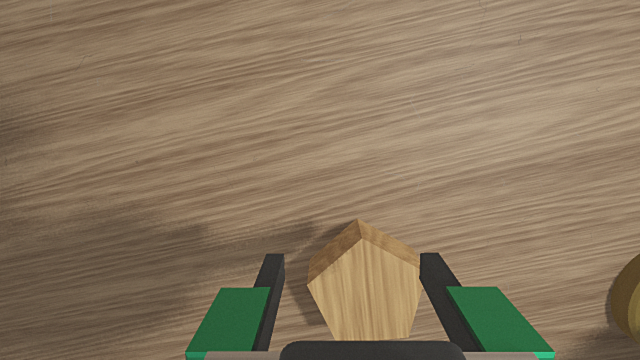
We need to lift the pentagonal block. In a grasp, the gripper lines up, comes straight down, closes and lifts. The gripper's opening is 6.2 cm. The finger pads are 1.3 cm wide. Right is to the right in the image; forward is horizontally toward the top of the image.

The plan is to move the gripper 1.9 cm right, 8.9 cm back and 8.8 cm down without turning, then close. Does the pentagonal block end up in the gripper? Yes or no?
Yes

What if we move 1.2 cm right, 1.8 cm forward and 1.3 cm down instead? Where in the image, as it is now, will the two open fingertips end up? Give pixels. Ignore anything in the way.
[312, 220] and [440, 219]

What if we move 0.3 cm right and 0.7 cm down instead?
[291, 259] and [421, 258]

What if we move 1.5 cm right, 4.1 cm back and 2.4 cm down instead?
[318, 315] and [431, 315]
